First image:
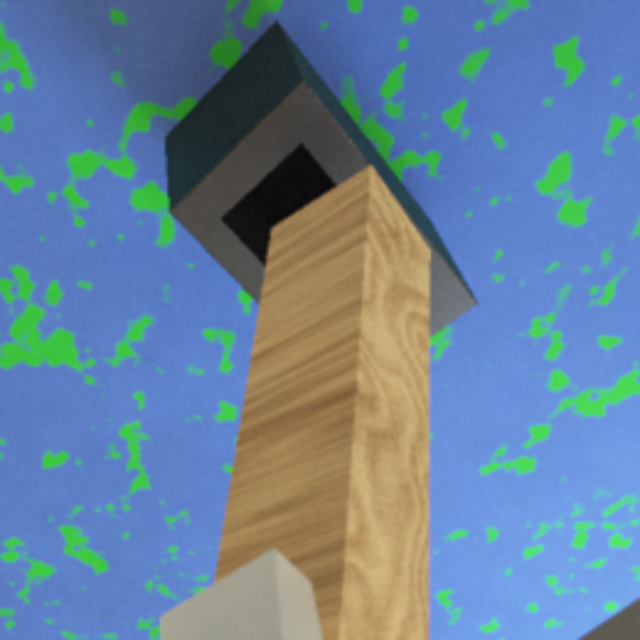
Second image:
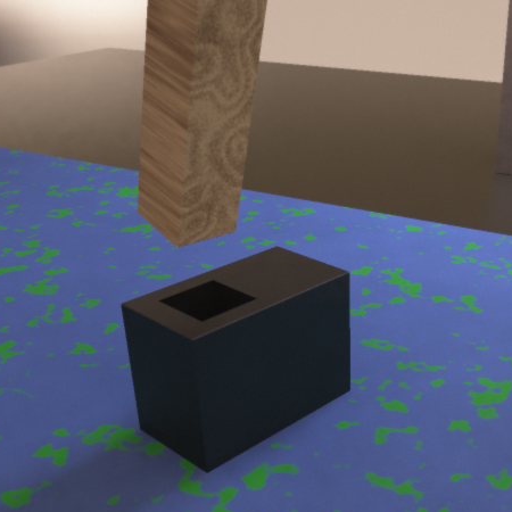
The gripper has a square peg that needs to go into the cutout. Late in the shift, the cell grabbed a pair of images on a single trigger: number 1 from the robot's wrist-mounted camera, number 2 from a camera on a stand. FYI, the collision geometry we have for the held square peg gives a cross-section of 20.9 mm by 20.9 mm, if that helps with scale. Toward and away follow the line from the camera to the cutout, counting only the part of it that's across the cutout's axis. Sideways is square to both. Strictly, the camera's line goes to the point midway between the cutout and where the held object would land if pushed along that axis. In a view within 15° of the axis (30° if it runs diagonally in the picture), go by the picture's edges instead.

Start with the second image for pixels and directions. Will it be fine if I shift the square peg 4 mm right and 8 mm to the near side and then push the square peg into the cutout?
No. Tilt the square peg's rear end 9.6° left and 12.3° to the far side, pivoting on its tip. Roll it 3.2° counterclockwise, as seen from its rear end. Then make that move, and push it straight in.
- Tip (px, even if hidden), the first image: (350, 237)
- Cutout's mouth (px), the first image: (291, 218)
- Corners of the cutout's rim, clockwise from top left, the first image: (220, 218), (301, 142), (363, 217), (282, 286)
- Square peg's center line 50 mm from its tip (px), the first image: (334, 430)
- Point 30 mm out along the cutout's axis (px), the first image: (311, 284)
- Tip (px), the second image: (186, 223)
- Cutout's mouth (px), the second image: (207, 299)
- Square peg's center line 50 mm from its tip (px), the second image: (201, 59)
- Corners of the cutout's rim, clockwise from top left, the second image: (158, 300), (213, 279), (257, 298), (201, 321)
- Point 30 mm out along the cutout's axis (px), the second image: (198, 205)
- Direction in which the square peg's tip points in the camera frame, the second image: [-0.21, 0.77, 0.60]
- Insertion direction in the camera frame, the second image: [0.00, 0.88, 0.47]
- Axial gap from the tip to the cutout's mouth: 22 mm
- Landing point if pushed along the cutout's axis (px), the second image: (193, 289)
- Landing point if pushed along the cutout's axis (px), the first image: (332, 192)
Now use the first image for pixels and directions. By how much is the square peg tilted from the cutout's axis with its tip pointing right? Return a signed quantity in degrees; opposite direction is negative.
14.5
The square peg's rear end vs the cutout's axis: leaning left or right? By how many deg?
Left, 14.5°
